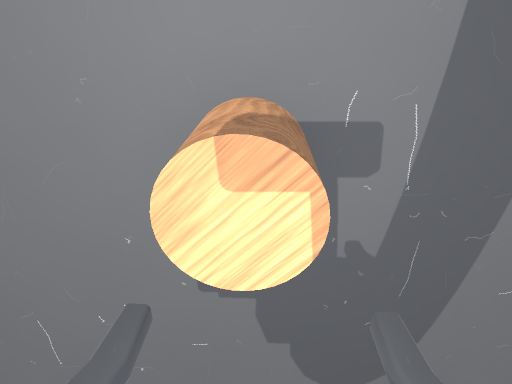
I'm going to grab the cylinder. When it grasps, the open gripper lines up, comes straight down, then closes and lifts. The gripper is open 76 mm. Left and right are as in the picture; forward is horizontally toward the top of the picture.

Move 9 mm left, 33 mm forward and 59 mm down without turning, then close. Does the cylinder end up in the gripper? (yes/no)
yes

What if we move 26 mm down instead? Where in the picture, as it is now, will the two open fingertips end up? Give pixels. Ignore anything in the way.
[171, 267] and [353, 272]

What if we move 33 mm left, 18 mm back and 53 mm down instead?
[126, 260] and [271, 264]
